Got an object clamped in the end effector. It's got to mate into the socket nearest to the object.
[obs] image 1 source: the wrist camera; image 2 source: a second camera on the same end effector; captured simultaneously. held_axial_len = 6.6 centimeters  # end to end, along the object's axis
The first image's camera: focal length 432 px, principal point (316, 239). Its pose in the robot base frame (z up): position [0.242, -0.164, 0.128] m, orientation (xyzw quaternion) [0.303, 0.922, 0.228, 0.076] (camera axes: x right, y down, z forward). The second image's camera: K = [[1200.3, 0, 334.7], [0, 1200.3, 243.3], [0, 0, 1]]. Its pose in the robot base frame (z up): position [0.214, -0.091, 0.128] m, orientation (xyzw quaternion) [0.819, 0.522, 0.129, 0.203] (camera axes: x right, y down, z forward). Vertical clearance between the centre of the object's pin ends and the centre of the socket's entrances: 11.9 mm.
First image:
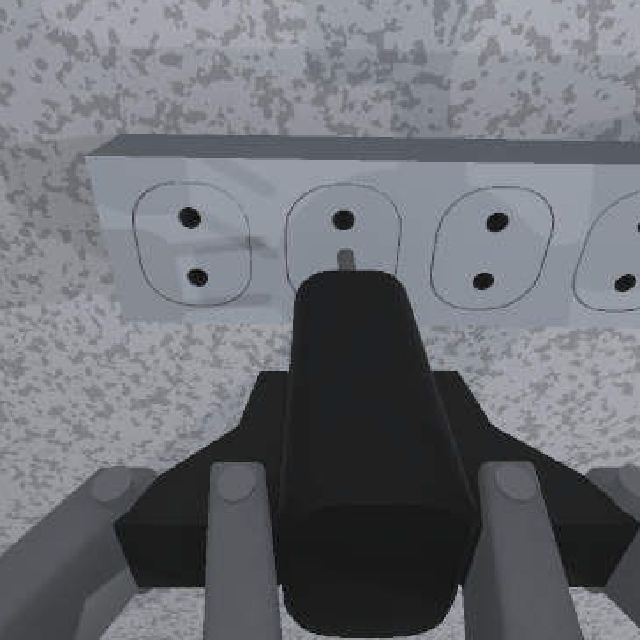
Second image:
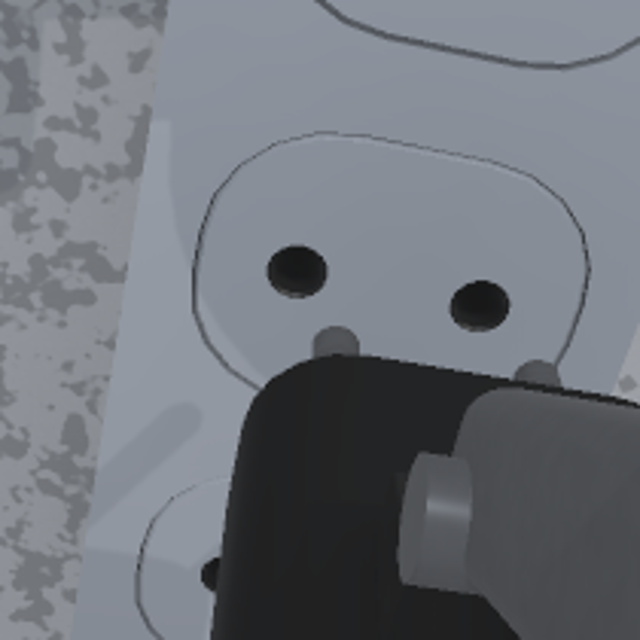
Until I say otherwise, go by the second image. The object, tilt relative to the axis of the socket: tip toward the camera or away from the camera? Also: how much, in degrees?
0°
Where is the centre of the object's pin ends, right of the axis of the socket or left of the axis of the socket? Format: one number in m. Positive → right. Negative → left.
0.0038
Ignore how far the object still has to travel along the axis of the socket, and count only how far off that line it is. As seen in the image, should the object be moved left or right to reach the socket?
Left
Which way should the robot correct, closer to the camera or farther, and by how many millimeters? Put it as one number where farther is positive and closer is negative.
-1.1 mm
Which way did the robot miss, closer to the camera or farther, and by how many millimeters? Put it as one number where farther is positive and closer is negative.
+1.1 mm
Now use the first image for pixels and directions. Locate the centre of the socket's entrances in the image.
(342, 251)
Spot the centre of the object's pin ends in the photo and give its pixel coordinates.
(344, 286)
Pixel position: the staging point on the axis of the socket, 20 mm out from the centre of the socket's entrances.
(346, 292)
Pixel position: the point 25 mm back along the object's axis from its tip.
(351, 354)
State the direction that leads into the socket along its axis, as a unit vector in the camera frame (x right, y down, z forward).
[0.00, -0.47, 0.88]
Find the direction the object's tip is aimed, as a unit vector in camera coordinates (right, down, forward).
[0.00, -0.47, 0.88]
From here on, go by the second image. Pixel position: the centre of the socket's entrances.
(389, 289)
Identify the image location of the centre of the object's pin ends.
(436, 360)
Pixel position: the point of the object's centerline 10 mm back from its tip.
(444, 424)
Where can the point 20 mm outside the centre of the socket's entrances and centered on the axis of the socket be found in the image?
(398, 405)
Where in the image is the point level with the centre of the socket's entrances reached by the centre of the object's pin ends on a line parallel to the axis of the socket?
(427, 295)
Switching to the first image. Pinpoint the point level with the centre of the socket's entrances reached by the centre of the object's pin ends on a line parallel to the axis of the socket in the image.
(342, 263)
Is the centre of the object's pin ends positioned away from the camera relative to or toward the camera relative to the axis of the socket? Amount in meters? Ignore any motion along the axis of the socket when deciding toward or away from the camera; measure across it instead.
0.0040 m away
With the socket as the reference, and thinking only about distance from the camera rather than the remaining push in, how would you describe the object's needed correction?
Closer to the camera
